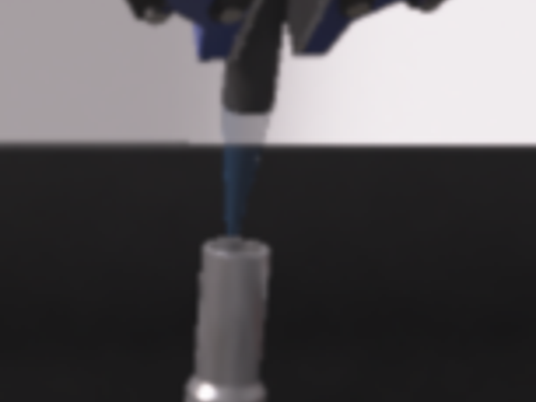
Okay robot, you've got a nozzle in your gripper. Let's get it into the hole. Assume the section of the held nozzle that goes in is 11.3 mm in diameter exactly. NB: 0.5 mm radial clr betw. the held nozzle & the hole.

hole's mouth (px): [236, 247]
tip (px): [232, 235]
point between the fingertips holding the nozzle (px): [257, 25]
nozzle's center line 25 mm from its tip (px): [244, 135]
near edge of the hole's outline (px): [236, 254]
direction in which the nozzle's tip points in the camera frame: [-0.06, 0.87, 0.50]
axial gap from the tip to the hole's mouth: 2.5 mm
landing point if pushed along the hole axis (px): [231, 246]
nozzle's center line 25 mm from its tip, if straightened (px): [240, 130]
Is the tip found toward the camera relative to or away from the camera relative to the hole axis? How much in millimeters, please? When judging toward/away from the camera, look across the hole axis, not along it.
Can't tell exactly from this view: probably between 8.0 mm toward and 6.0 mm away. I'd look again from closer, or from another side.
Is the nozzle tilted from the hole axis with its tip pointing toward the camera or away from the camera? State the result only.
away
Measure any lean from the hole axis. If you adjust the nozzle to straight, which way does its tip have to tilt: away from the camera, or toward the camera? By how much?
Toward the camera, 10 degrees
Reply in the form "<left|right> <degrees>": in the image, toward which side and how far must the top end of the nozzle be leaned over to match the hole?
left 2
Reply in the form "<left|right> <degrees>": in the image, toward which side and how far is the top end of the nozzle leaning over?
right 2
